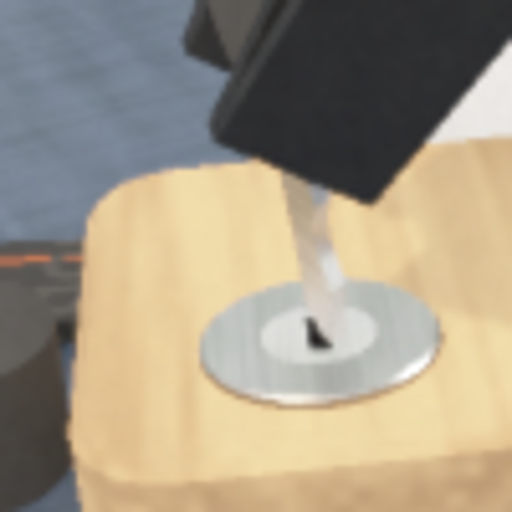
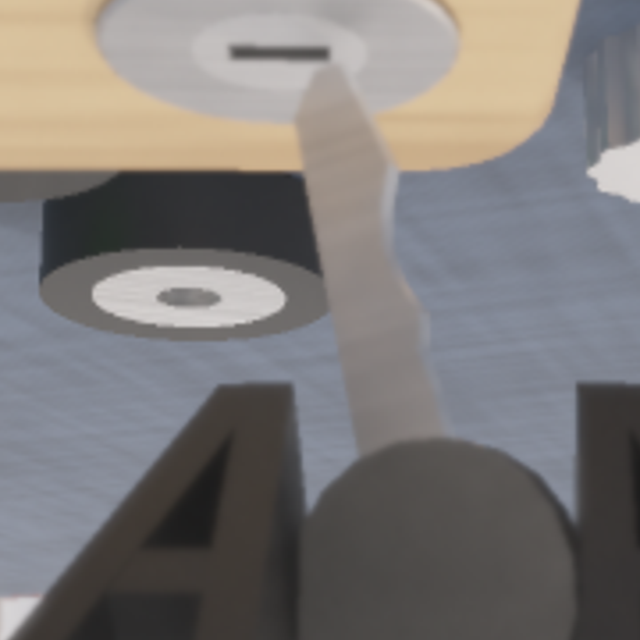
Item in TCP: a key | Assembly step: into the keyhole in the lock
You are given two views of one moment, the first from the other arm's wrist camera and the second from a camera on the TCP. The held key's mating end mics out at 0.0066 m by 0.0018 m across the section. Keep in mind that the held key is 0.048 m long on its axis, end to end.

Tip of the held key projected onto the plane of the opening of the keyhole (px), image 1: [335, 350]

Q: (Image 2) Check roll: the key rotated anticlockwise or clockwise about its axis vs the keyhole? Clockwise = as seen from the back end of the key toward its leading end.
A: Anticlockwise

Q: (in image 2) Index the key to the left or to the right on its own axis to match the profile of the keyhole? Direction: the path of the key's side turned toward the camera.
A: Right
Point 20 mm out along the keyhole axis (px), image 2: [277, 316]
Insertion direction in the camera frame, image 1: [0.10, 0.90, 0.43]
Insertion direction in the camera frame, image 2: [-0.03, -0.95, 0.31]
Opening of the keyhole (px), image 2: [279, 52]
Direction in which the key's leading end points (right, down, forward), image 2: [-0.21, -0.96, 0.20]
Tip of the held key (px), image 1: [334, 333]

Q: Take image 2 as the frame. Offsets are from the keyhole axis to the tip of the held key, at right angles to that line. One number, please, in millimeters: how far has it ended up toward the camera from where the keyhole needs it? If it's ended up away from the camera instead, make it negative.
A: +2 mm

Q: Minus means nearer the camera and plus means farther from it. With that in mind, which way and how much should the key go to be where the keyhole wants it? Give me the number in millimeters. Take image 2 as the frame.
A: +2 mm
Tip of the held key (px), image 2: [332, 69]
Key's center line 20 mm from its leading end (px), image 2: [385, 338]

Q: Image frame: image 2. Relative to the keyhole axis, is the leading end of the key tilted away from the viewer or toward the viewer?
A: Toward
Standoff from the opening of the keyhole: 0.002 m
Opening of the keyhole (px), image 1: [319, 333]

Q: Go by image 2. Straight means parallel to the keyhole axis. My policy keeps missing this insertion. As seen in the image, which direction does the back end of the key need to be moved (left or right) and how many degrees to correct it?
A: Left, 10.6 degrees
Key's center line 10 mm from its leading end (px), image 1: [319, 260]

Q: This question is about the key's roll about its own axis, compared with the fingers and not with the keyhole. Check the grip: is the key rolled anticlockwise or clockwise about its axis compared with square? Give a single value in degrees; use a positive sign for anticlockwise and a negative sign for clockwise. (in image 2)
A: 21.1
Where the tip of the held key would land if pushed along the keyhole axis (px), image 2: [332, 44]

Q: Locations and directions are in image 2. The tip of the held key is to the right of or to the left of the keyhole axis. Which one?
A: Right

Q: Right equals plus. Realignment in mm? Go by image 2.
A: -4 mm
